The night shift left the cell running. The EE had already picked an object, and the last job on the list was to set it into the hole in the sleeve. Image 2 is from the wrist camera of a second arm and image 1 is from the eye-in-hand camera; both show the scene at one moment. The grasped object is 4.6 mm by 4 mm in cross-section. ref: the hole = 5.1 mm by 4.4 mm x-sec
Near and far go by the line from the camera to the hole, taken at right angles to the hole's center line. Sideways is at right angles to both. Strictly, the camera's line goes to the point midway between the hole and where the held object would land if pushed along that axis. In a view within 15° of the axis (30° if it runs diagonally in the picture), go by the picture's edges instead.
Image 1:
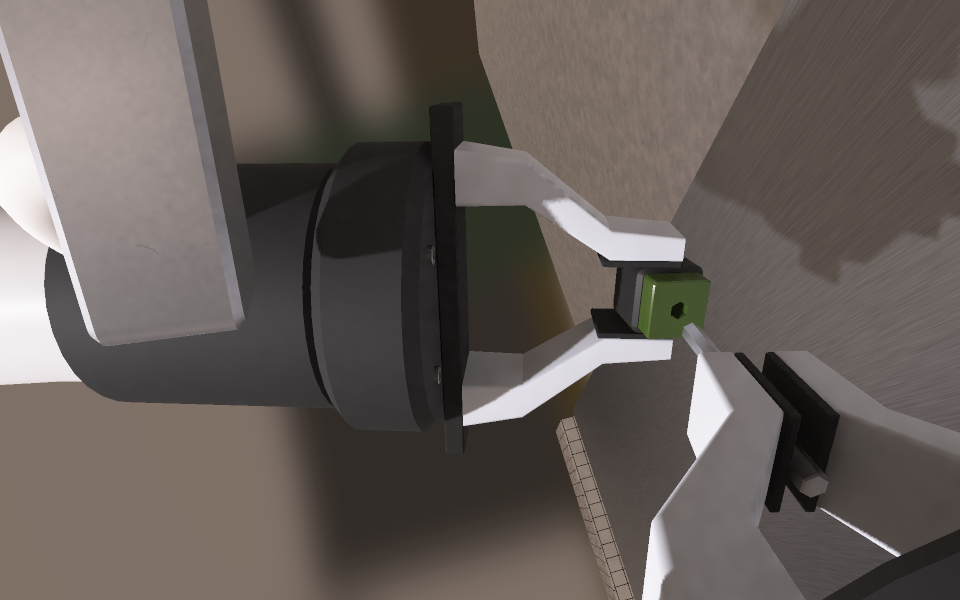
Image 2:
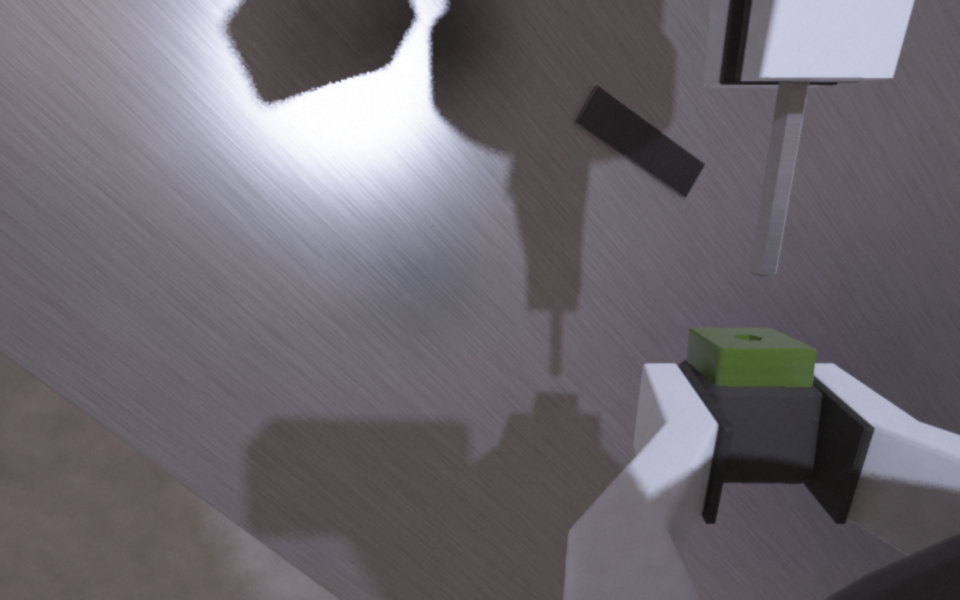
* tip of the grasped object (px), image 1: (690, 330)
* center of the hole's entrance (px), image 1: (679, 310)
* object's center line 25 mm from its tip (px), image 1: (733, 384)
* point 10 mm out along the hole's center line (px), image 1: (697, 326)
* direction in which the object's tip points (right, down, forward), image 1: [0.01, -0.38, 0.93]
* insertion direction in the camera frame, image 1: [-0.11, -0.37, 0.92]
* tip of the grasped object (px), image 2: (762, 273)
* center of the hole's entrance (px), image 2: (748, 337)
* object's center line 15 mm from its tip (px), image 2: (777, 184)
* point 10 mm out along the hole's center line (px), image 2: (753, 282)
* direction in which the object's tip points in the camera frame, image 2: [0.00, 0.95, 0.30]
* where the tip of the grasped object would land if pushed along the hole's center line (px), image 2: (756, 341)
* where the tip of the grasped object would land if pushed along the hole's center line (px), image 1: (669, 311)

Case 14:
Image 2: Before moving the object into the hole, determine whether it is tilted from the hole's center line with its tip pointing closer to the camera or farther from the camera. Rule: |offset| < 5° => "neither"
farther

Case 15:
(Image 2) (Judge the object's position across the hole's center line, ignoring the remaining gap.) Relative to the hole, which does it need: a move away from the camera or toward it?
away

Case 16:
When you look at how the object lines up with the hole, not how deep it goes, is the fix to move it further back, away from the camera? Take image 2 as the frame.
Yes

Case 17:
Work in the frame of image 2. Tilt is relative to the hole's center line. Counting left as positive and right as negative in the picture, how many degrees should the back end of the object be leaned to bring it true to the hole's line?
3°

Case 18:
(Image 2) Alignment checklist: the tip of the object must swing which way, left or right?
right

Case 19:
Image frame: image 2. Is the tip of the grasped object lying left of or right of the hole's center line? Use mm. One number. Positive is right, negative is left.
1
